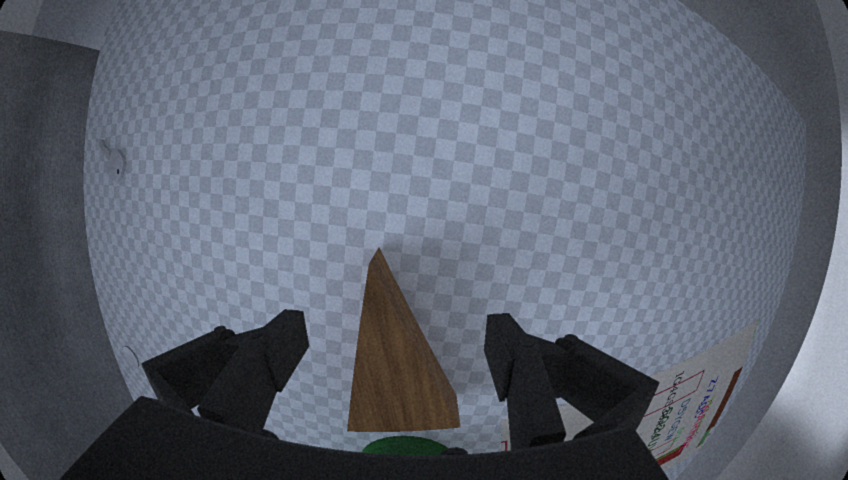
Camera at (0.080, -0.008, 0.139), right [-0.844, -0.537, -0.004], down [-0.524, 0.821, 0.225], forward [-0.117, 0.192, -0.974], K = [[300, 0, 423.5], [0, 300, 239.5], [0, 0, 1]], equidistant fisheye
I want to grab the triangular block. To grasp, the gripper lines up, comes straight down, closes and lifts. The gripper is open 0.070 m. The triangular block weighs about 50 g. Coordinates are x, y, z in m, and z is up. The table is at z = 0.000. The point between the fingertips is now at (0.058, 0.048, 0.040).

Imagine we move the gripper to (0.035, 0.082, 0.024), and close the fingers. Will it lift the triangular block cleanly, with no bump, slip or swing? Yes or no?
Yes

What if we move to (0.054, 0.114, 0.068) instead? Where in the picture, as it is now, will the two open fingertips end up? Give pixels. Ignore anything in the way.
(251, 454) and (402, 478)

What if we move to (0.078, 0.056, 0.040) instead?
(261, 316) and (430, 324)
